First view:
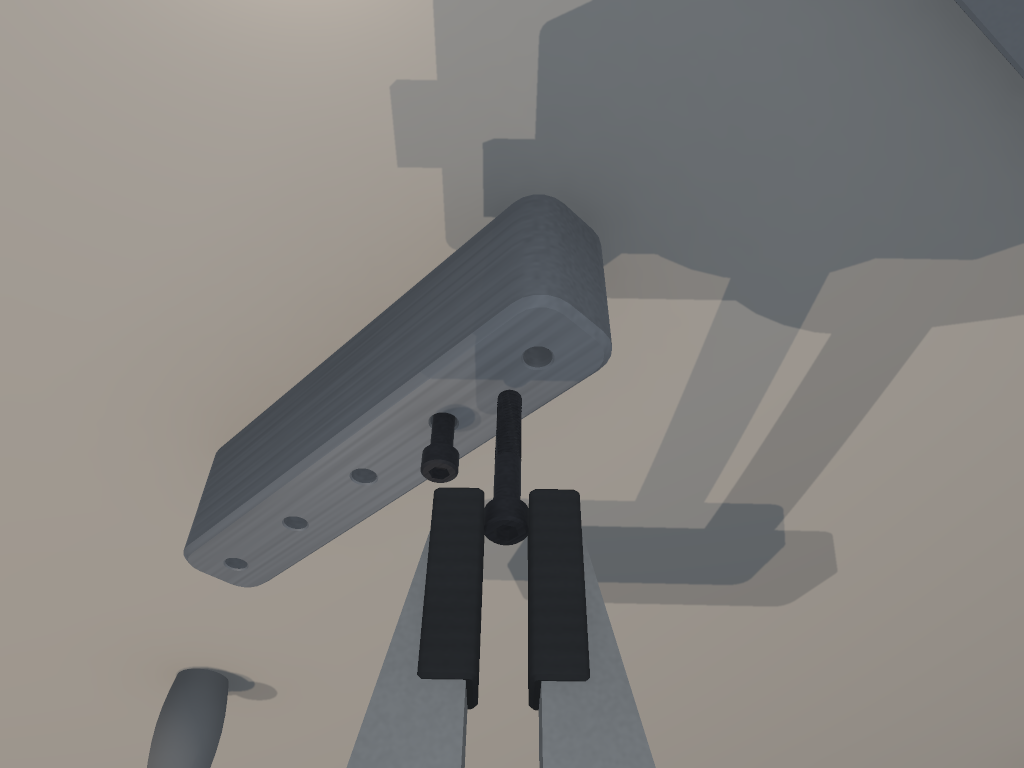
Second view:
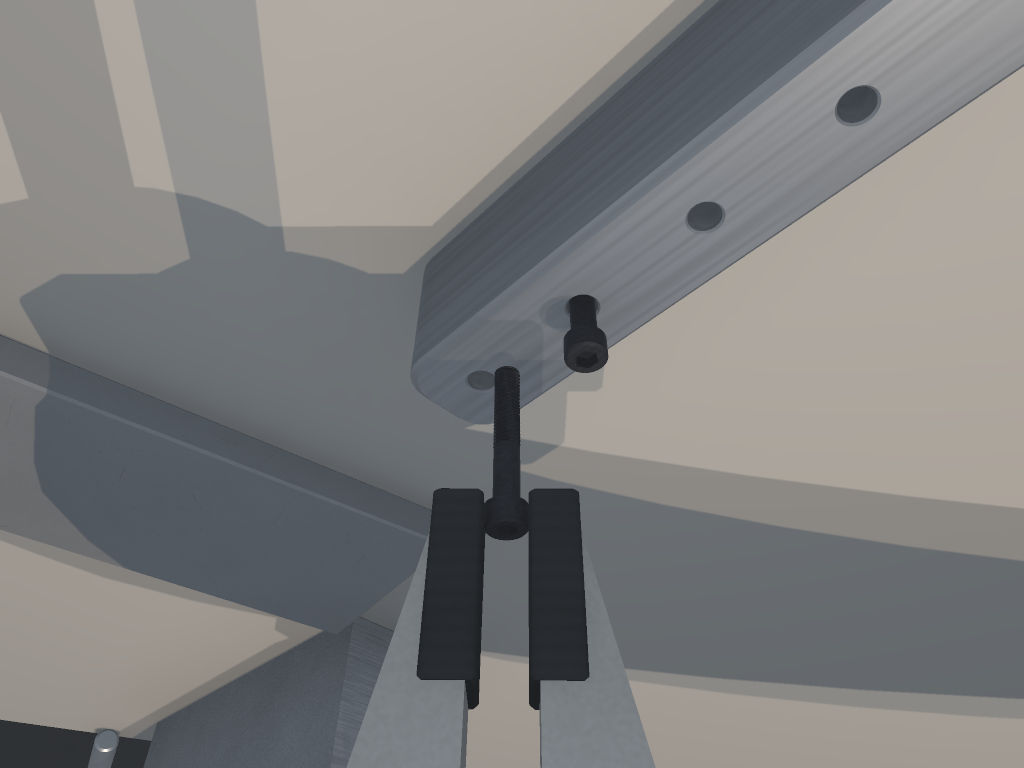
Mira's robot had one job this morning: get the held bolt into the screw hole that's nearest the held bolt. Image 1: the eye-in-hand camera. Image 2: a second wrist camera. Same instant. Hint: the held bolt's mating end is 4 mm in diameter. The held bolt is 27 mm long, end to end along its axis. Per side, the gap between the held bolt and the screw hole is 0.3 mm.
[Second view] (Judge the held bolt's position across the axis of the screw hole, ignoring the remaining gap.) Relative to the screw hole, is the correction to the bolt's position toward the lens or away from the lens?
Away from the lens
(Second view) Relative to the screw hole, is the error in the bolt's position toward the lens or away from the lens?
Toward the lens
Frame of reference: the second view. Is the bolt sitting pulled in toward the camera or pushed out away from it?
Pulled in toward the camera, 6 mm.
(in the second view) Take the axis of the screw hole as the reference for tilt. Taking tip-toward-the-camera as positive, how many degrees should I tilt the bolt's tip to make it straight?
-6 degrees
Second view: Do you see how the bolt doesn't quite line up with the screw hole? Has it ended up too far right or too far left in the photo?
It's ended up too far right.
